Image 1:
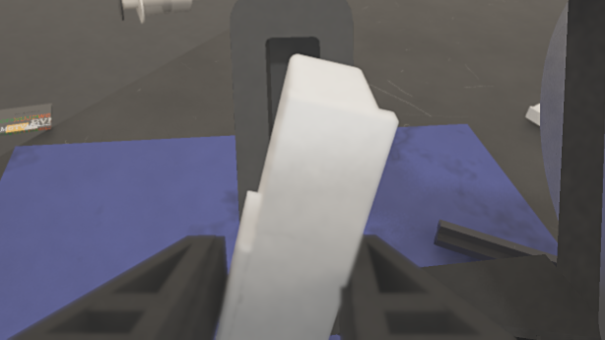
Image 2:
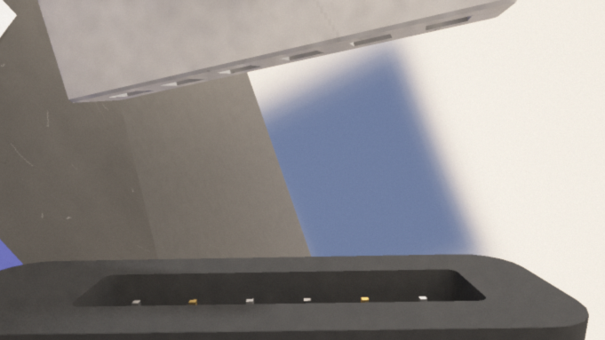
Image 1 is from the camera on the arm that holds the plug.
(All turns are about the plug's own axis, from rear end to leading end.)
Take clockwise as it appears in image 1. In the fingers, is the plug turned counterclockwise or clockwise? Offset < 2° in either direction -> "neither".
Clockwise
